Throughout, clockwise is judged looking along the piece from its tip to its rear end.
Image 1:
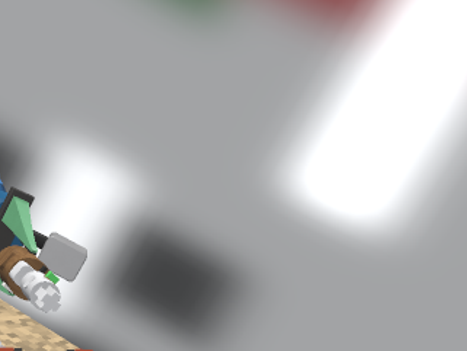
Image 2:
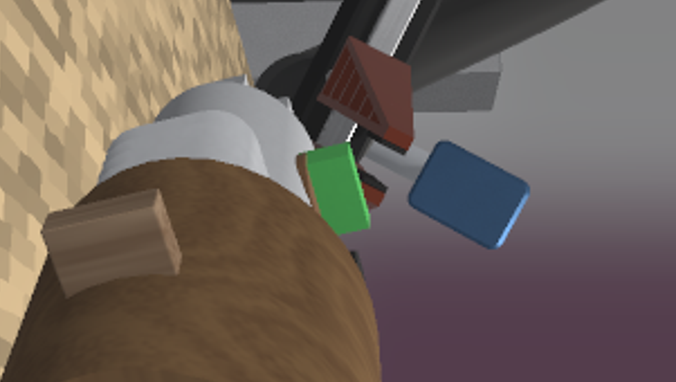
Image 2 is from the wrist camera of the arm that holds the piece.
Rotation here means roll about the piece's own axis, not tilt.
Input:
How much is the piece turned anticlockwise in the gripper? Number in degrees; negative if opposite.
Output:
-17
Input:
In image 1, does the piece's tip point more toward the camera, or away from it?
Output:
Toward
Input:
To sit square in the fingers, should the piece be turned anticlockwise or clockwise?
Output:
Anticlockwise
